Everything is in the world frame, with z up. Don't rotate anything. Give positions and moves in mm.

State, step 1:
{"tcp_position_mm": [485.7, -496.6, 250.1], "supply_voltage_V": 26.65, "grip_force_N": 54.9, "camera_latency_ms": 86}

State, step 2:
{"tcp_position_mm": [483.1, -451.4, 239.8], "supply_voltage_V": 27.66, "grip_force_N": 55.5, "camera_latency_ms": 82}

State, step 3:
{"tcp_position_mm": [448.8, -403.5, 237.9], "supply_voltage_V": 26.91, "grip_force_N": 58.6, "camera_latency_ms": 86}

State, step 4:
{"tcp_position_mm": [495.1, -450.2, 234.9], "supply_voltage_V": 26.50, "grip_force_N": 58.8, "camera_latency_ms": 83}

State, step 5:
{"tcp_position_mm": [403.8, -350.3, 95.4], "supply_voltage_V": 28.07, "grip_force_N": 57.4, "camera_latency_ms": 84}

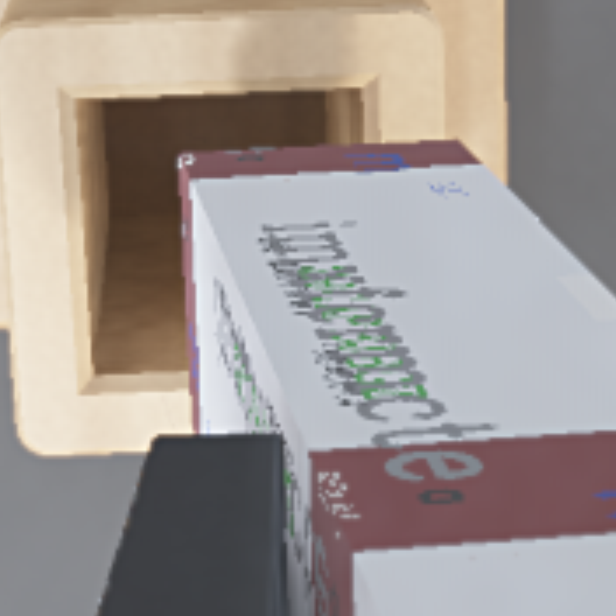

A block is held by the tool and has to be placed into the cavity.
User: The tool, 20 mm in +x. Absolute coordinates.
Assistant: [423.8, -350.3, 95.4]
